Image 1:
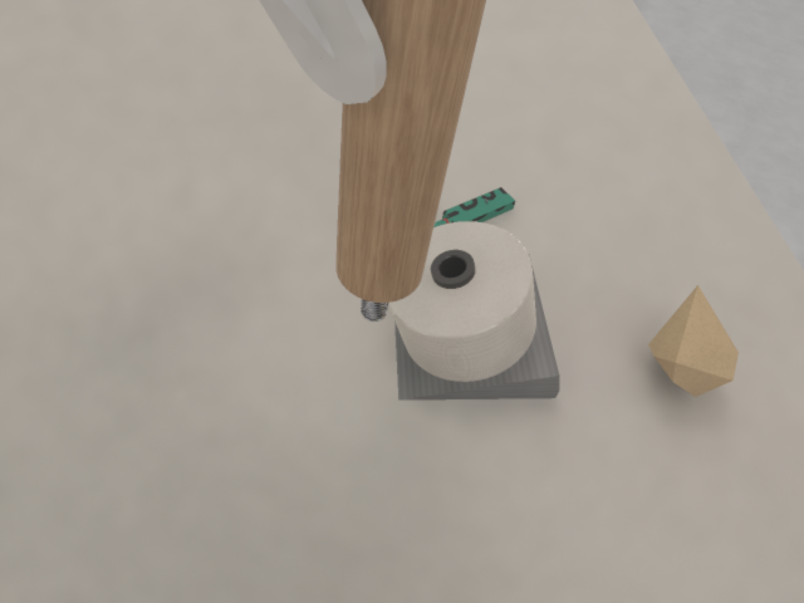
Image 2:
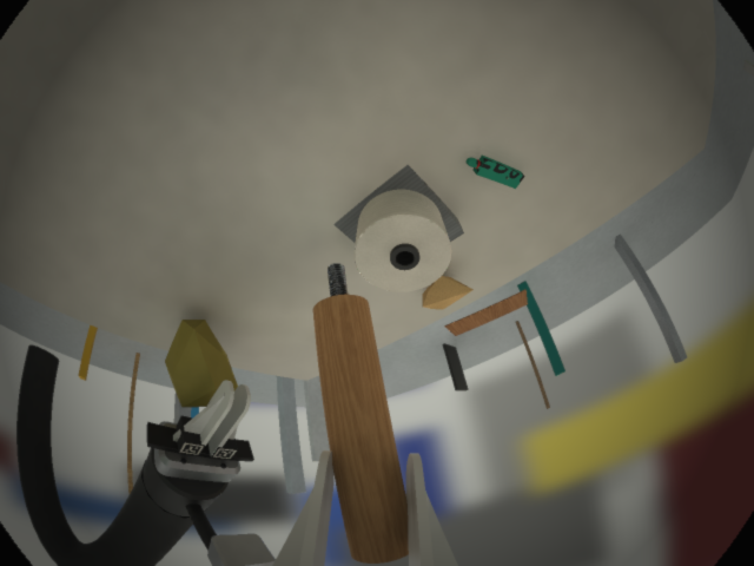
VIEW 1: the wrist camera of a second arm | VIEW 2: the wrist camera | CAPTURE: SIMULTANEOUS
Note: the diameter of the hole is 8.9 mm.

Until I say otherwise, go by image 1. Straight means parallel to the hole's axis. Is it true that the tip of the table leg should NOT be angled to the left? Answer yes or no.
yes
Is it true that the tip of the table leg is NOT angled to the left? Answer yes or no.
no
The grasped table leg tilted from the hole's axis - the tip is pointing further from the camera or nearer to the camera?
further
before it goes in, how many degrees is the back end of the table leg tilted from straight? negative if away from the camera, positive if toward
+6.1°
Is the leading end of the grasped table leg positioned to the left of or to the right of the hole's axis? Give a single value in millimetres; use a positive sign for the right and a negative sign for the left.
-27.6
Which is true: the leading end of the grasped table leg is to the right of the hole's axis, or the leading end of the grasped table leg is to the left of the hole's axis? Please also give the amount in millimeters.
left, 27.6 mm
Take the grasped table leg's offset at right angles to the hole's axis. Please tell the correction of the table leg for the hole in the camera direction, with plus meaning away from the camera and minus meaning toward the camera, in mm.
+16.4 mm
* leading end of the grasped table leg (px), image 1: (373, 311)
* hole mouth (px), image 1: (452, 266)
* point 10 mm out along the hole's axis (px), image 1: (447, 246)
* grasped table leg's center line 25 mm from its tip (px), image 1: (381, 256)
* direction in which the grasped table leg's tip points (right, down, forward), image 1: [-0.12, 0.58, 0.80]
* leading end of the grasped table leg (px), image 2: (335, 267)
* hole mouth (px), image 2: (405, 258)
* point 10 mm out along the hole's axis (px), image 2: (406, 272)
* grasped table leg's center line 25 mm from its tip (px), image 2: (342, 318)
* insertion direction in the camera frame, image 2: [0.03, -0.68, 0.73]
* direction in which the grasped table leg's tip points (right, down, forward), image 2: [-0.17, -0.84, 0.51]
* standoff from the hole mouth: 11.2 mm
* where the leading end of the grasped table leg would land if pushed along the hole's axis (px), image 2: (338, 252)
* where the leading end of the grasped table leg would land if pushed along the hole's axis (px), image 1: (383, 332)
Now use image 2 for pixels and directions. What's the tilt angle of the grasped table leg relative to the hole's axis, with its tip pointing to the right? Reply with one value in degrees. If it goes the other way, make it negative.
-12.2
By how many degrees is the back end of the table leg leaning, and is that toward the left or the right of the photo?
12.2°, toward the right.
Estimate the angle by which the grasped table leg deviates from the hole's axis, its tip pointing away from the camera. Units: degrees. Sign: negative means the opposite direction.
-15.6
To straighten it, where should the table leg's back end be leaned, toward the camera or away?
It should be leaned toward the camera.
